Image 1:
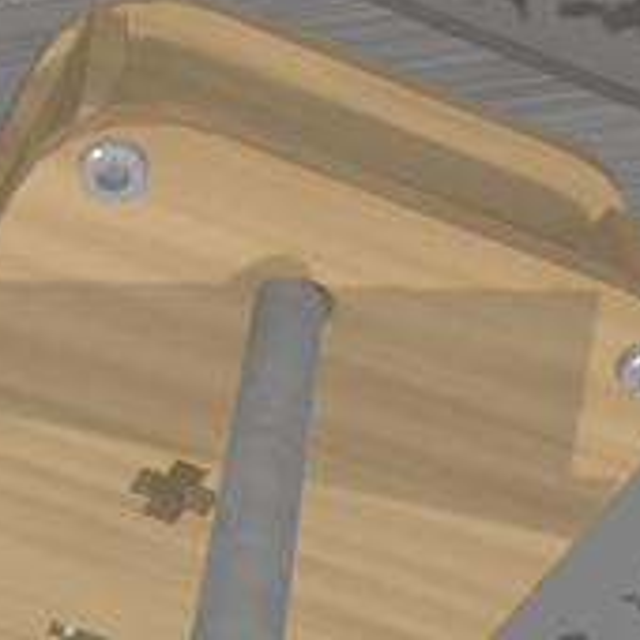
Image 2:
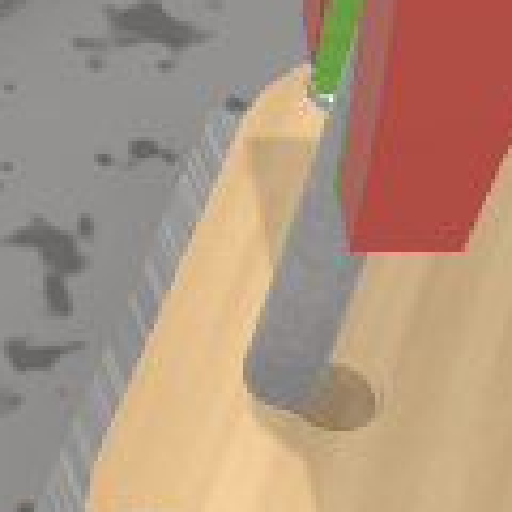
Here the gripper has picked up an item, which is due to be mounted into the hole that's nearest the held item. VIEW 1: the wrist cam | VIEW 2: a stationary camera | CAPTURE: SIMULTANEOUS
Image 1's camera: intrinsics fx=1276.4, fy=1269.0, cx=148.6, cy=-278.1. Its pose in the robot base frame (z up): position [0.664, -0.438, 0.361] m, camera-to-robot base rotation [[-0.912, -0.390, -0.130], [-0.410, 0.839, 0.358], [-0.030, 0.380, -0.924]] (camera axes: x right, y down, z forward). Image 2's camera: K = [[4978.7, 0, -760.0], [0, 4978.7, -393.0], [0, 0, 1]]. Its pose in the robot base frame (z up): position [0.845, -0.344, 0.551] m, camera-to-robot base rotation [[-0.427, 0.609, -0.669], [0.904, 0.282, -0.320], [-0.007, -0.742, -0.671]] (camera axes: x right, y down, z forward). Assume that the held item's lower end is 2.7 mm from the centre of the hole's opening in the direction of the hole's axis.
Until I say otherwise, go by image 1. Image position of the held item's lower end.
(289, 300)
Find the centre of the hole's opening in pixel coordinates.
(296, 311)
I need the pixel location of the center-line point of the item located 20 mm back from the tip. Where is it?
(248, 568)
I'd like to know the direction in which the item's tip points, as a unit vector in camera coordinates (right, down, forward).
[0.22, -0.38, 0.90]
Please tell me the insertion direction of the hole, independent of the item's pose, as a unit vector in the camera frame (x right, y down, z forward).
[0.03, -0.38, 0.92]
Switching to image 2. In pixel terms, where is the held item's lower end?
(280, 376)
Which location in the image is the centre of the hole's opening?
(333, 391)
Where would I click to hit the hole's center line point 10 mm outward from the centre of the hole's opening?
(354, 294)
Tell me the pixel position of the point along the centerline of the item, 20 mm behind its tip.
(334, 224)
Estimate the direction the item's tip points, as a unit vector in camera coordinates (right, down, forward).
[0.00, 0.60, 0.80]
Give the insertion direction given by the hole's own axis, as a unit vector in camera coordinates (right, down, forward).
[0.01, 0.74, 0.67]
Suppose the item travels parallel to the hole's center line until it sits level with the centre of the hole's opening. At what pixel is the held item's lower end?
(275, 401)
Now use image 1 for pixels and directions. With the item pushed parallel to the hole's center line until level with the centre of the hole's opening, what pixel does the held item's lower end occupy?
(286, 272)
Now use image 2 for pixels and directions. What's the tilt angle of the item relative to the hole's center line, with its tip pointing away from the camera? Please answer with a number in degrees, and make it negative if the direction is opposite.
10
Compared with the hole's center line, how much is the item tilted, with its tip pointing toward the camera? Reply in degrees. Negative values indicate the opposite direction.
-10
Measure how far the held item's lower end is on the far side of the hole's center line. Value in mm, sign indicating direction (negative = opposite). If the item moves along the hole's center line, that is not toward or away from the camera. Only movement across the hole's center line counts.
-2.0
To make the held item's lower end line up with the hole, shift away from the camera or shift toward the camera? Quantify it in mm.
Away, 2.0 mm
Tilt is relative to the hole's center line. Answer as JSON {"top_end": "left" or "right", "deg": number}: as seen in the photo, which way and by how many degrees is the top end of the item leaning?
{"top_end": "right", "deg": 4}
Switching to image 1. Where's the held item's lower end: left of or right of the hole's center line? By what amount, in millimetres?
Left, 0.5 mm
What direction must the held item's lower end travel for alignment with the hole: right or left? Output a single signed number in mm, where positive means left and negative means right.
-0.5
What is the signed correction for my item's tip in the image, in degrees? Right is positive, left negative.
-11°
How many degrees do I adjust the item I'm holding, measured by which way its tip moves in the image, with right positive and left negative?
-11°
